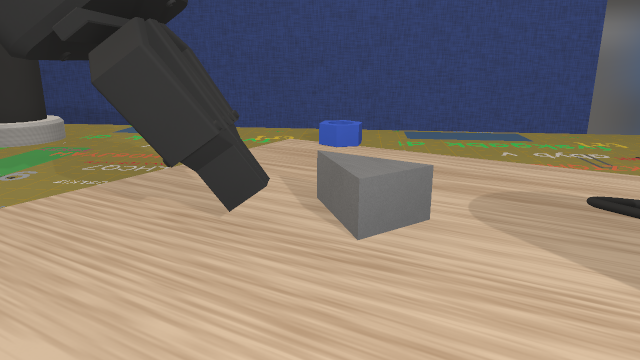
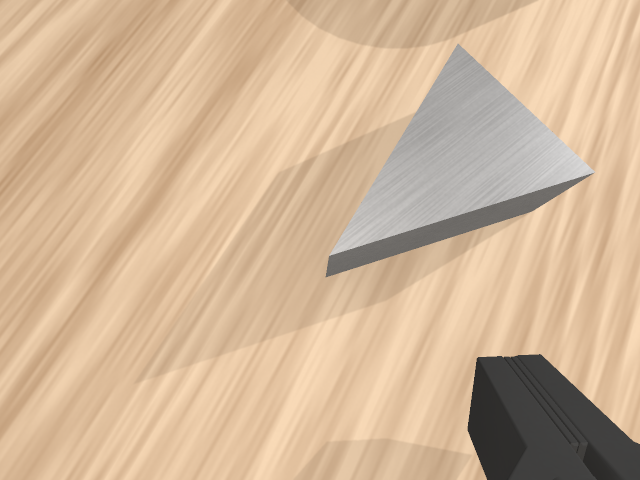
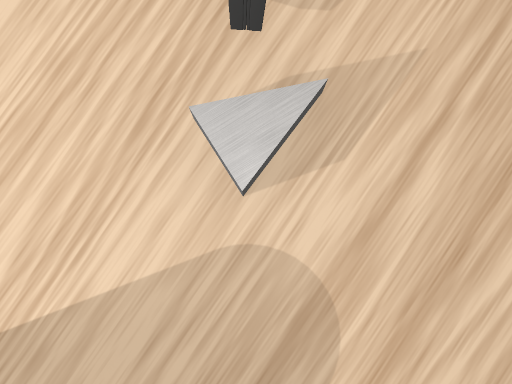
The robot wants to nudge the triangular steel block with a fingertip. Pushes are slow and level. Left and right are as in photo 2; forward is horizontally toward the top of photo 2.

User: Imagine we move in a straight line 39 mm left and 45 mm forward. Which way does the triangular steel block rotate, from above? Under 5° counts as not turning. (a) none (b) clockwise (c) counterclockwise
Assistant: b

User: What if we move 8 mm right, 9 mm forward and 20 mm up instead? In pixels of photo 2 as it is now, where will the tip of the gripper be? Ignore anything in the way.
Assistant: (582, 358)
